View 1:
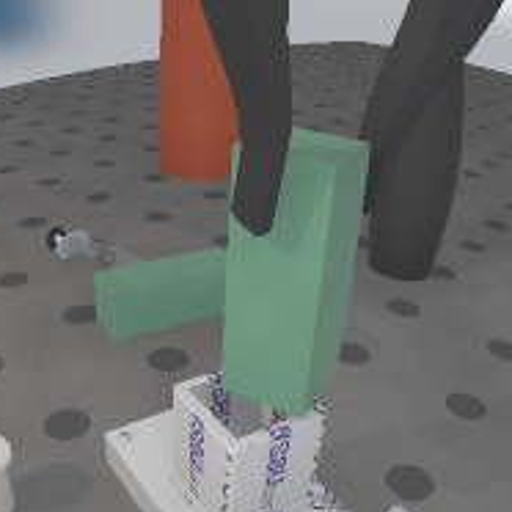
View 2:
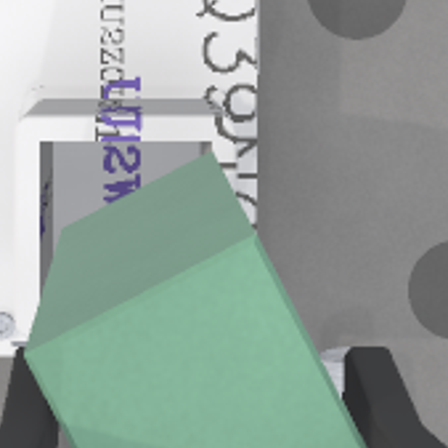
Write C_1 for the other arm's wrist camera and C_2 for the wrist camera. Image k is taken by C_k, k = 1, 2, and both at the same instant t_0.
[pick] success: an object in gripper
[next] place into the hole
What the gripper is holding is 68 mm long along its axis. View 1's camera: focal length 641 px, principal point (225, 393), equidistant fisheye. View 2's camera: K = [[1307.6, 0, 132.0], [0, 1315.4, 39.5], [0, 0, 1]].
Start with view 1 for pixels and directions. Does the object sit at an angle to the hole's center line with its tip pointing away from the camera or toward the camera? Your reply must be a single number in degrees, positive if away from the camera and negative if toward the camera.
0
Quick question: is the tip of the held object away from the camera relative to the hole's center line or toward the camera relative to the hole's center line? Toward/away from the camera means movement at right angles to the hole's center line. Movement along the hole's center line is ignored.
away
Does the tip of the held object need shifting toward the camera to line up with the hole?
yes
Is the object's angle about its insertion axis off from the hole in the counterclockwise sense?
Yes.
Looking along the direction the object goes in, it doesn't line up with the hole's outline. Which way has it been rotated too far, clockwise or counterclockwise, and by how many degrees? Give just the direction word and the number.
counterclockwise 27
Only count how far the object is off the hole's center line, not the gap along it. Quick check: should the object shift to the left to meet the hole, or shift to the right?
It should shift to the left.
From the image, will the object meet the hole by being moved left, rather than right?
Yes
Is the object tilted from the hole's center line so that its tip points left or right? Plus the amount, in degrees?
0 degrees
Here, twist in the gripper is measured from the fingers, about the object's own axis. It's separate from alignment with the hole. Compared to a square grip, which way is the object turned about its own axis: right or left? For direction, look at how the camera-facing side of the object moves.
right
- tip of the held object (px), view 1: (280, 381)
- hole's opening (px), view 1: (249, 398)
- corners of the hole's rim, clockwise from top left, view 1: (187, 388), (259, 363), (312, 409), (236, 439)
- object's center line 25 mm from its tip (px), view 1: (288, 304)
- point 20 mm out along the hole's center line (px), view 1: (253, 339)
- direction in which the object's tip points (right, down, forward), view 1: [-0.04, 0.79, 0.61]
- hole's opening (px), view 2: (125, 227)
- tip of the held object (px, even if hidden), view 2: (175, 263)
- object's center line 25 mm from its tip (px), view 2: (182, 303)
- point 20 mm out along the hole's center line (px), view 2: (124, 253)
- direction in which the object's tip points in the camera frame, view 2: [0.00, -0.03, 1.00]
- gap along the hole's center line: 6.0 mm
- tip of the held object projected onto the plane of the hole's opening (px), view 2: (174, 255)
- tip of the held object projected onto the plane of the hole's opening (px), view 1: (278, 398)
